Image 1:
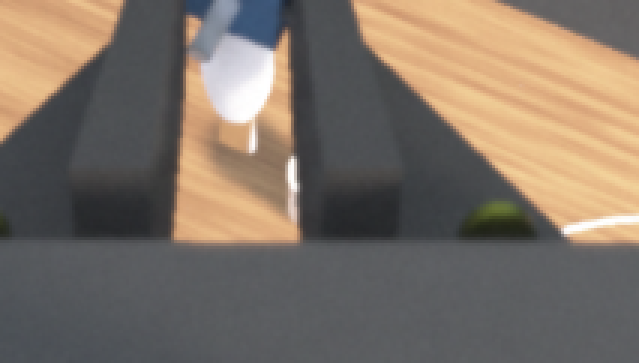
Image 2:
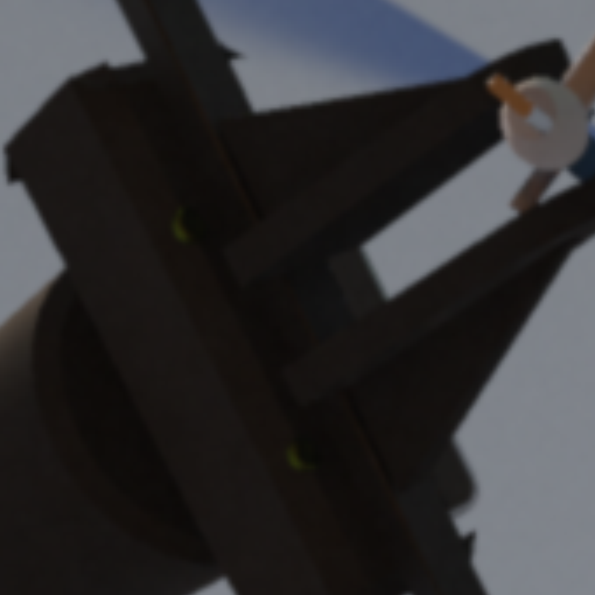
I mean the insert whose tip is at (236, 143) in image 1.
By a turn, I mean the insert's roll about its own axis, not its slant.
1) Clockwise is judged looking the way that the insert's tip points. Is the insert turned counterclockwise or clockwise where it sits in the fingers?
Clockwise
